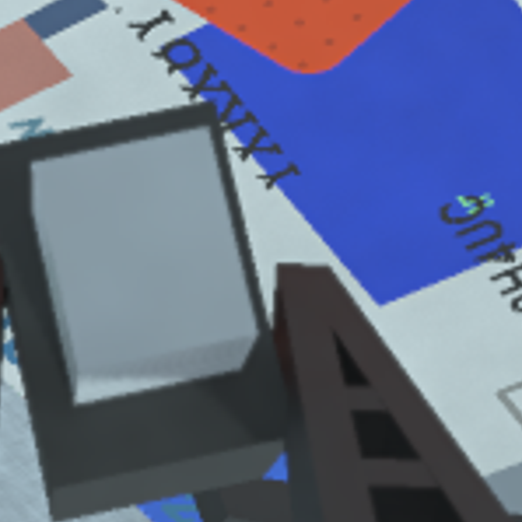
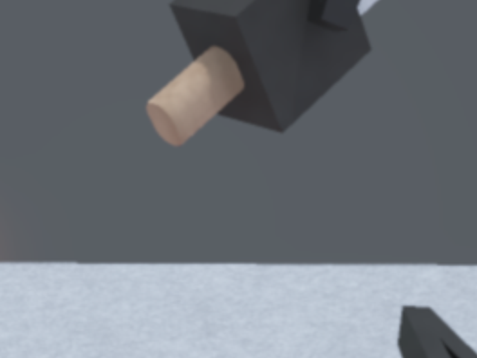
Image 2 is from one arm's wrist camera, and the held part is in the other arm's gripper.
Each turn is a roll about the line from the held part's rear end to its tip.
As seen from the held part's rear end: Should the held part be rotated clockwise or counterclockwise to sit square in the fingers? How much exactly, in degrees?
14 deg clockwise
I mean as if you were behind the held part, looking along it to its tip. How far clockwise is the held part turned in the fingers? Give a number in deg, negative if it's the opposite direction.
-14
